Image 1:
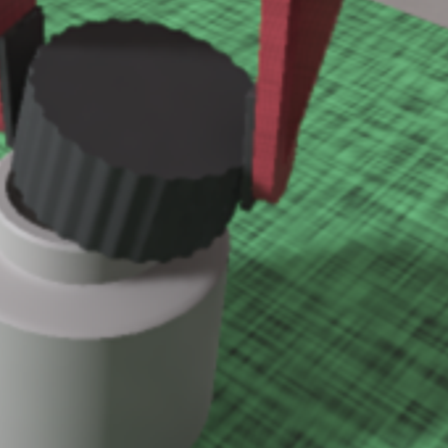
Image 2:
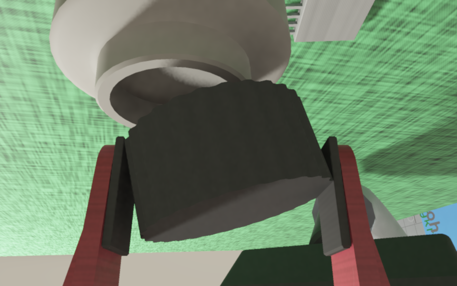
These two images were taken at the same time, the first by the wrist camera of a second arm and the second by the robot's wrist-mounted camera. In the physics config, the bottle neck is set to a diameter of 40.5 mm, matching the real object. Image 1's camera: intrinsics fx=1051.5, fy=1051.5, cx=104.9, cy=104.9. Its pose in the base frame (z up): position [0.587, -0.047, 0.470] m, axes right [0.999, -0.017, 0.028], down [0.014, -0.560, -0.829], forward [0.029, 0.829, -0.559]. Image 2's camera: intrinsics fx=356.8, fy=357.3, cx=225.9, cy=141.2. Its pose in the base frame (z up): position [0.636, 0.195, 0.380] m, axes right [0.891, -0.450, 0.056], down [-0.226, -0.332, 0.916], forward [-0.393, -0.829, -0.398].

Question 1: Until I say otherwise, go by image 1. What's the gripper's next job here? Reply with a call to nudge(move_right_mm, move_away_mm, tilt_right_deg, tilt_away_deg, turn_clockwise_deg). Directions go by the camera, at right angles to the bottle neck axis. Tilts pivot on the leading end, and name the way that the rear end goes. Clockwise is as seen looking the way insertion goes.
nudge(-8.2, 6.0, -11, 6, 0)
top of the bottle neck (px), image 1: [84, 184]
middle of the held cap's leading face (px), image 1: [124, 174]
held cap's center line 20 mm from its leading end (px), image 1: [148, 100]
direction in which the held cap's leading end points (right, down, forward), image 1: [-0.21, 0.75, 0.63]
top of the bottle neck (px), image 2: [176, 104]
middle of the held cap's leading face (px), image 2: [215, 131]
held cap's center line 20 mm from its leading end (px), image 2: [236, 205]
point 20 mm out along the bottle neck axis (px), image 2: [176, 177]
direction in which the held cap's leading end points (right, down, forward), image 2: [-0.26, -0.89, 0.37]
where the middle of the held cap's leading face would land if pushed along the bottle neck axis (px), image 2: [214, 106]
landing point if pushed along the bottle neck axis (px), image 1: [123, 203]

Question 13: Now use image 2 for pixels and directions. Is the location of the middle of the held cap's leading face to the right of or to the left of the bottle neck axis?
right

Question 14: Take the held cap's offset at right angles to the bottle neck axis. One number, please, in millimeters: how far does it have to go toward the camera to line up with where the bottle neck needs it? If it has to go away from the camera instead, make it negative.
+1.4 mm
